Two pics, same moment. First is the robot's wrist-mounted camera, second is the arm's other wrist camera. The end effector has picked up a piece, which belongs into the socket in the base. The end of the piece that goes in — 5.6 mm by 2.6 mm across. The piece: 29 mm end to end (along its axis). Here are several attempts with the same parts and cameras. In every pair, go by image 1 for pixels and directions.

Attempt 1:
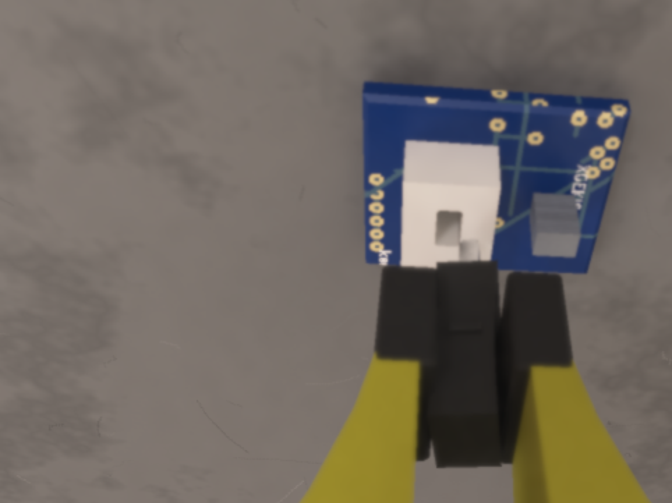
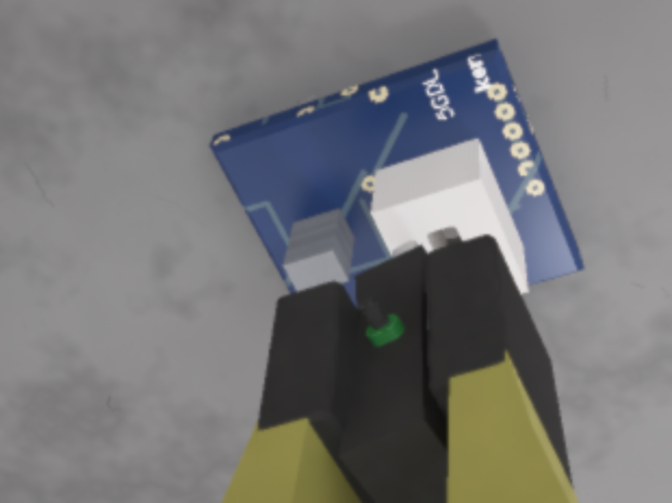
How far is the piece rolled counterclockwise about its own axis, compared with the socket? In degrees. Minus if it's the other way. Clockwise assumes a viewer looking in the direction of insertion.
8
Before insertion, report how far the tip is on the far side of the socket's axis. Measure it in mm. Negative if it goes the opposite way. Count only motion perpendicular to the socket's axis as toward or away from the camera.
2
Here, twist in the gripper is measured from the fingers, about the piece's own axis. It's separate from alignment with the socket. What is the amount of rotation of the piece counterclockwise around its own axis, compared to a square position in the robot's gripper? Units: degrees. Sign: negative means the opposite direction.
8
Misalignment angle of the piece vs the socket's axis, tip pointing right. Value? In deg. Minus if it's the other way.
2
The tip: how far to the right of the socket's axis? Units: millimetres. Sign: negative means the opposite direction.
3
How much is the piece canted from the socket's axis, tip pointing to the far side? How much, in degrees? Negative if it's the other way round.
0
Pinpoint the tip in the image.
(470, 250)
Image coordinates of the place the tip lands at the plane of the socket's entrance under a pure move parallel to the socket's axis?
(470, 241)

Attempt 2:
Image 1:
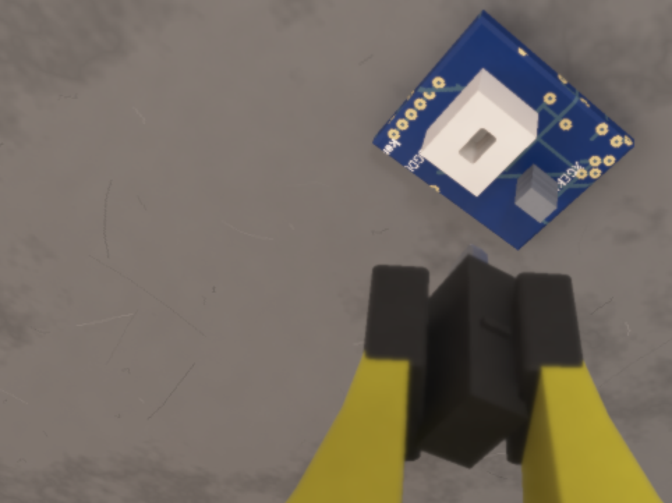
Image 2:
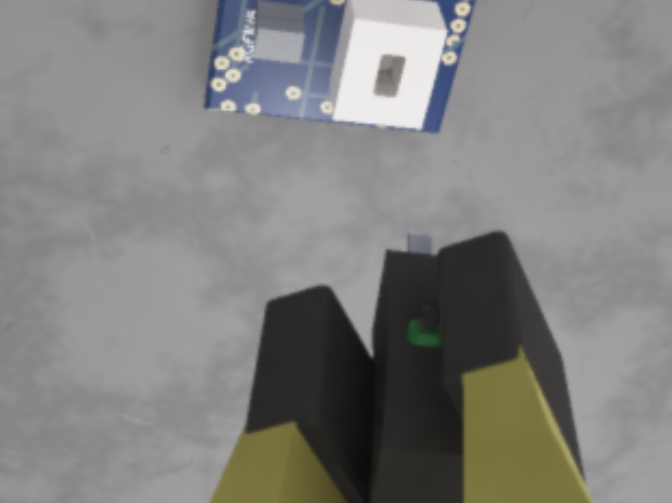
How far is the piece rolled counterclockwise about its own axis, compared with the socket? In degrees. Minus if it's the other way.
4
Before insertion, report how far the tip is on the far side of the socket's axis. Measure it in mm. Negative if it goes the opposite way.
-1
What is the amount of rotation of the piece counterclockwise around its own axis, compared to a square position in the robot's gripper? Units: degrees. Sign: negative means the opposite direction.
-30
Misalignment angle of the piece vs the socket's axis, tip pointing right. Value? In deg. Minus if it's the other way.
-7
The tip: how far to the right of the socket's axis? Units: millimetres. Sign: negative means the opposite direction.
2
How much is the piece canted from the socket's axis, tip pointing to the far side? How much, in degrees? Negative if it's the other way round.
-3
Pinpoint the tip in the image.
(467, 255)
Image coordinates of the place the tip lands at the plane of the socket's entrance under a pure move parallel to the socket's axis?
(488, 140)

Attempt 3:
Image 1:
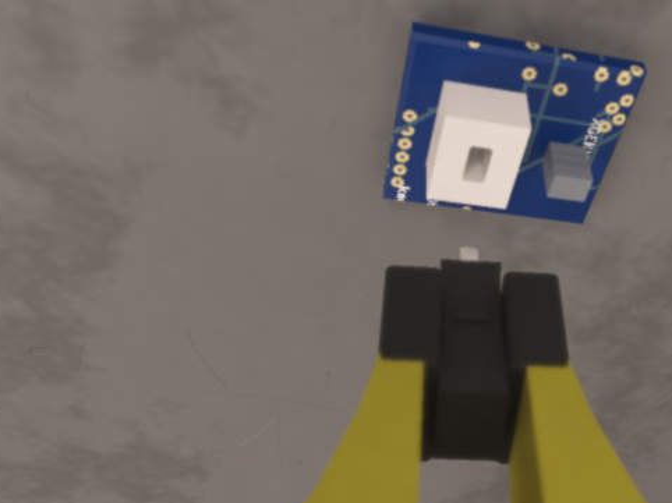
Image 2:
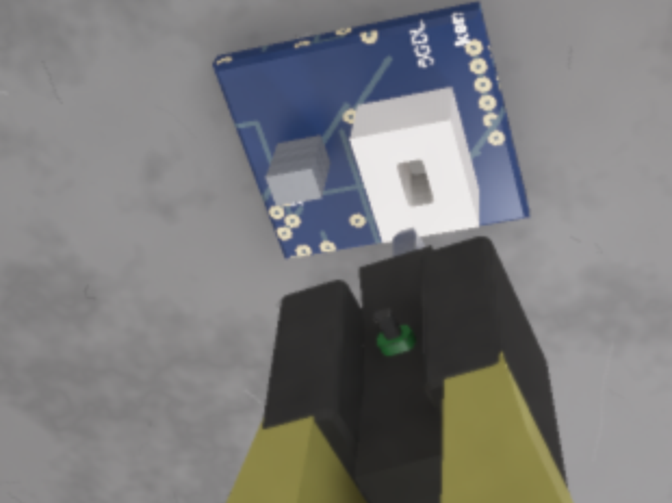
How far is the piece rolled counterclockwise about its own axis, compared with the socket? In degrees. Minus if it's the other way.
7
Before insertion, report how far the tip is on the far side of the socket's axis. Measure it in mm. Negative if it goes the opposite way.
3
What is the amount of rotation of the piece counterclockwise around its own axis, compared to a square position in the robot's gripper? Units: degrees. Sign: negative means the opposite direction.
0
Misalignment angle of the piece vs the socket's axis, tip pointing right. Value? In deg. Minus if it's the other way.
1
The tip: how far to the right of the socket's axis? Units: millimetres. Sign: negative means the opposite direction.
-2
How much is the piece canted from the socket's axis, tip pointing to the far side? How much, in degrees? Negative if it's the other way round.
8
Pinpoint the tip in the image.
(467, 259)
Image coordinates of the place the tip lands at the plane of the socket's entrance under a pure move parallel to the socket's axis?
(462, 180)

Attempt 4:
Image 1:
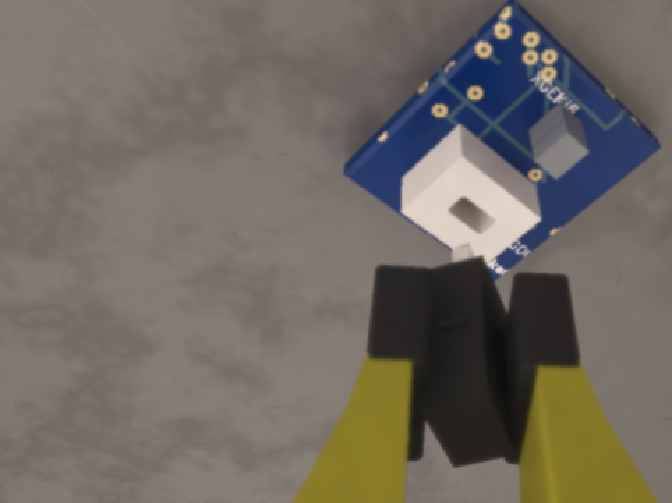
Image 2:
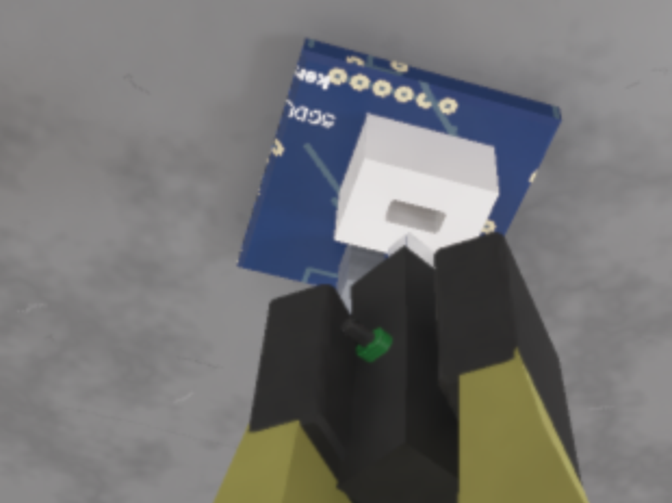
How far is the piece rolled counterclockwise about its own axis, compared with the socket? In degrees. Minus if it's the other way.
-28
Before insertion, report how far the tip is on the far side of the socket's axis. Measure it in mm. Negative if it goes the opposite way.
2
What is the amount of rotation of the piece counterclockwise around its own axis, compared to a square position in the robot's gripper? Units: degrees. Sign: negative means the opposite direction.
23
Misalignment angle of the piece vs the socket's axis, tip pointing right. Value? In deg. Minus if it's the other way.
2
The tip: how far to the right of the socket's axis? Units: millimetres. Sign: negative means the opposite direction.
-1
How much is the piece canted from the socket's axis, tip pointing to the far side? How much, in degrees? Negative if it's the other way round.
-1
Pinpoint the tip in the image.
(467, 255)
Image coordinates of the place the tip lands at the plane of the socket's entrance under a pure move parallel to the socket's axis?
(465, 225)
